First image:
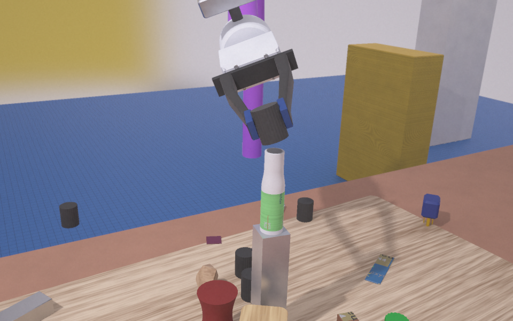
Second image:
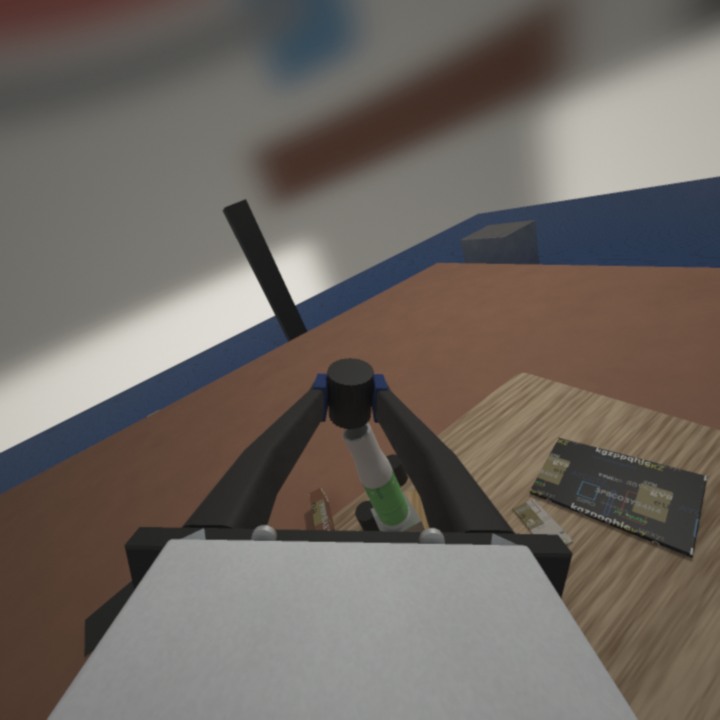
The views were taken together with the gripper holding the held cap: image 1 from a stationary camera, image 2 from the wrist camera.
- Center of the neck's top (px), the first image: (274,150)
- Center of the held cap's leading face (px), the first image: (275,139)
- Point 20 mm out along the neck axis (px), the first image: (275,129)
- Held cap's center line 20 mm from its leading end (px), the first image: (267,119)
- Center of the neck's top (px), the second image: (356,431)
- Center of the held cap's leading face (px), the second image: (349,414)
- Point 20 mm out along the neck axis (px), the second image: (344,405)
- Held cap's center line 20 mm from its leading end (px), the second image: (350,387)
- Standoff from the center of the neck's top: 11 mm
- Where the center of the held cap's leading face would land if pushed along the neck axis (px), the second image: (356,428)
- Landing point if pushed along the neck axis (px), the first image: (274,151)
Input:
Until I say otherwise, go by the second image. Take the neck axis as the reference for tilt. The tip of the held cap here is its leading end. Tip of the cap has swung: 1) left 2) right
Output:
1
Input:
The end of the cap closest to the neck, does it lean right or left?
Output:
It leans left.
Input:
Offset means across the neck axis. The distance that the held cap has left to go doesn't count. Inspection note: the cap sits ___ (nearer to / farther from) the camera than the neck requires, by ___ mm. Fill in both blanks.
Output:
Farther from, 3 mm
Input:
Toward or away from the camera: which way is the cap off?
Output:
Away from the camera
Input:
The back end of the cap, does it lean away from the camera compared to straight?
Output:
No
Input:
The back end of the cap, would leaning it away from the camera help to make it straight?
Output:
Yes
